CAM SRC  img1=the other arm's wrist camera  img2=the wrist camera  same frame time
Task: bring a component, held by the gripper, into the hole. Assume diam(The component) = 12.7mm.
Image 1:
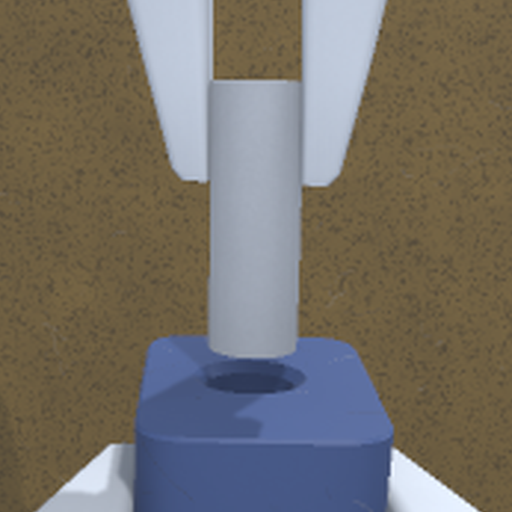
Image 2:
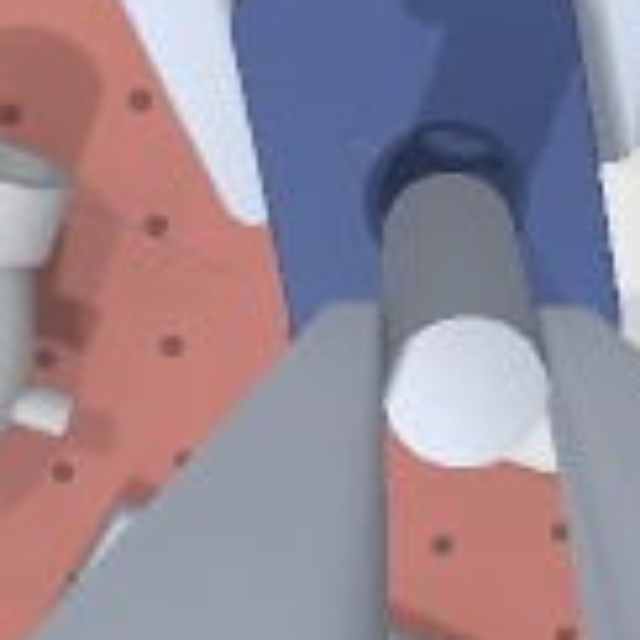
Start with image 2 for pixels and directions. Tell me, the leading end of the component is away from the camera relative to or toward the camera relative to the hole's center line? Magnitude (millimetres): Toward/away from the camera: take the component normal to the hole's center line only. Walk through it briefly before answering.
Image 2: tip at (448, 236), hole at (446, 200)
Image 1: tip at (252, 346), hole at (249, 376)
Let g be the gap along the axis, d the offset away from image 2's camera, and s the offset to the right in image 2
s ≈ -0.2 mm
In image 2 it looks 3.4 mm out along the axis: 0.31 g + 0.95 d = 3.4
In image 1 it looks 4.3 mm out along the axis: 0.95 g + 0.3 d = 4.3
Solving: g = 3.8 mm, d = 2.3 mm
Answer: 2.3 mm away
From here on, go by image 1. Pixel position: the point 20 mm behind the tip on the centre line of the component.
(255, 207)
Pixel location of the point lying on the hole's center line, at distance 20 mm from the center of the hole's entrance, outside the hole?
(253, 237)
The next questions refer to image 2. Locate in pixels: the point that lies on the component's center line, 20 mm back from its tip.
(457, 311)
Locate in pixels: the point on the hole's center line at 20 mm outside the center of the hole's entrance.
(454, 270)
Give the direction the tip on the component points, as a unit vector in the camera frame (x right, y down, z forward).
[0.12, -0.26, 0.96]
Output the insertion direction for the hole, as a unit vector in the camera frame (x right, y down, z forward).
[0.12, -0.26, 0.96]
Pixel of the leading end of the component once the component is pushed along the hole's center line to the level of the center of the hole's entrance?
(447, 223)
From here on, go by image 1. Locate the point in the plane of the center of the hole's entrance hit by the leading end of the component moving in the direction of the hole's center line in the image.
(251, 371)
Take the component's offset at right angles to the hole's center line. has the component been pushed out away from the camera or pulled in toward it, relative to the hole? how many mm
pushed out away from the camera, 2.3 mm
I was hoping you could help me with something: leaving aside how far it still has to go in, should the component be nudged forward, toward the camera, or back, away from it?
forward
